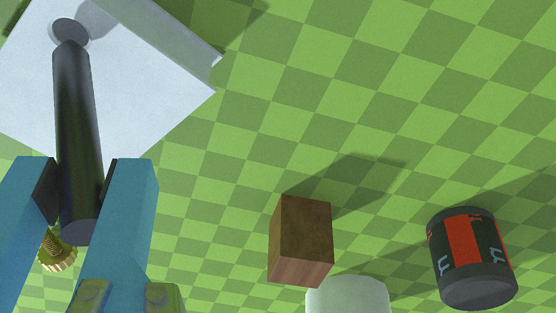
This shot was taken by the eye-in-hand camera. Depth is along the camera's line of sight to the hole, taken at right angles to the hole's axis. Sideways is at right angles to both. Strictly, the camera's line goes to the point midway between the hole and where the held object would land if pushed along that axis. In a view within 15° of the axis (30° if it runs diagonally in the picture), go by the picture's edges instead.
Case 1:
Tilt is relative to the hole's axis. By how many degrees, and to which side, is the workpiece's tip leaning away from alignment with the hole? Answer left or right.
17 degrees, left
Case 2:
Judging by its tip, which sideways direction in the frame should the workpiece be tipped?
Right
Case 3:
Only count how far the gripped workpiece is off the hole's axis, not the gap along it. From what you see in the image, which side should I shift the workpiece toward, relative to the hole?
The left
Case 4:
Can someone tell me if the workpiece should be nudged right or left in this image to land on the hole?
It should be nudged left.
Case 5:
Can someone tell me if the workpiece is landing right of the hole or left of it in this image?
It's landing right of it.
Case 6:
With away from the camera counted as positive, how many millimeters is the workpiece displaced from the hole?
3 mm
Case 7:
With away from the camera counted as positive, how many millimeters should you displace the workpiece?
-3 mm
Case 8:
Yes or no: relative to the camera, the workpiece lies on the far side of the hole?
Yes
